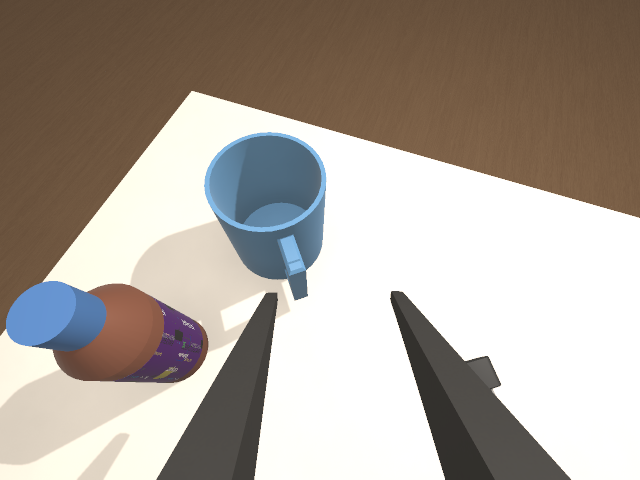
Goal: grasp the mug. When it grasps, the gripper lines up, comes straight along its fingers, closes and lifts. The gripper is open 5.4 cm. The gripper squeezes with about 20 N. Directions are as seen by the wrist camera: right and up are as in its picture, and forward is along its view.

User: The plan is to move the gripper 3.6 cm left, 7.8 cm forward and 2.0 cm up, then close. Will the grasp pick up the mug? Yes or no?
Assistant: Yes
